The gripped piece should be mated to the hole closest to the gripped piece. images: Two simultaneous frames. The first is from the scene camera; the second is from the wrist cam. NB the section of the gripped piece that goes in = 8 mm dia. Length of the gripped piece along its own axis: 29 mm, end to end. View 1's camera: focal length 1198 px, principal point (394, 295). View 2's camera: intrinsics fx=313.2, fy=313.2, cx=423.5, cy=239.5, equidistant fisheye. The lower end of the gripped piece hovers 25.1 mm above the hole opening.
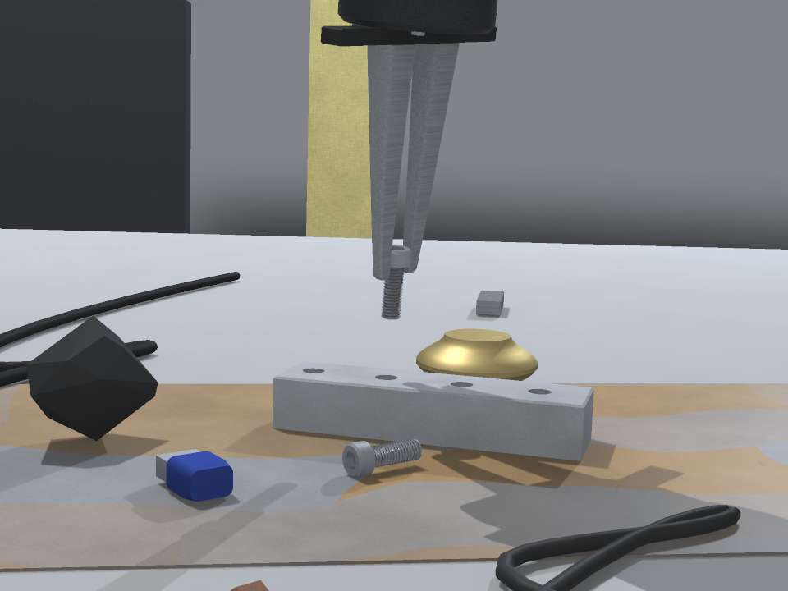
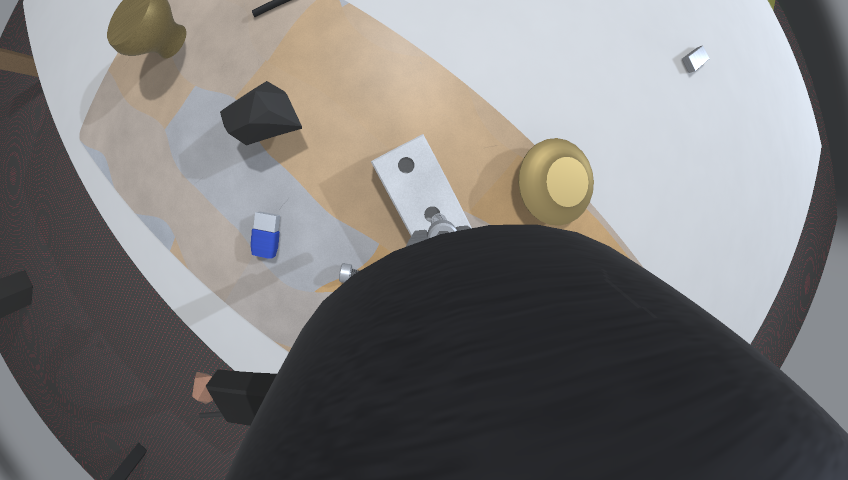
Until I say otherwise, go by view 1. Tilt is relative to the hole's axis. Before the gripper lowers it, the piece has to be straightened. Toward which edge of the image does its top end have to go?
Left

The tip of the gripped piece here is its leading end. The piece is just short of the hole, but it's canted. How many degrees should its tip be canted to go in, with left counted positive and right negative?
-2.9°

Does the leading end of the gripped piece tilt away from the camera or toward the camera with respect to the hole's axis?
Away

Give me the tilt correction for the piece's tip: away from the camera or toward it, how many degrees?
Toward the camera, 7.9°

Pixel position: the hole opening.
(386, 377)

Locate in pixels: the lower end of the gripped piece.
(390, 317)

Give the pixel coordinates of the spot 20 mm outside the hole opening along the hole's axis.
(387, 329)

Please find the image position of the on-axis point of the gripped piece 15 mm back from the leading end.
(393, 281)

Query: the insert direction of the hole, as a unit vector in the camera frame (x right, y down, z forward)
[-0.03, 0.99, 0.15]

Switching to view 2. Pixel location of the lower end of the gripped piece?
(438, 221)

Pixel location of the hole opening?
(432, 214)

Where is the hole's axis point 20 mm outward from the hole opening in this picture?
(436, 218)

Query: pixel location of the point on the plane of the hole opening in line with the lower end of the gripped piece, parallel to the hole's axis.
(432, 216)

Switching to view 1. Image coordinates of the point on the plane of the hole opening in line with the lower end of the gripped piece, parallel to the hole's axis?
(388, 377)

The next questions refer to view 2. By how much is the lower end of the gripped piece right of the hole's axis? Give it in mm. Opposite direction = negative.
0
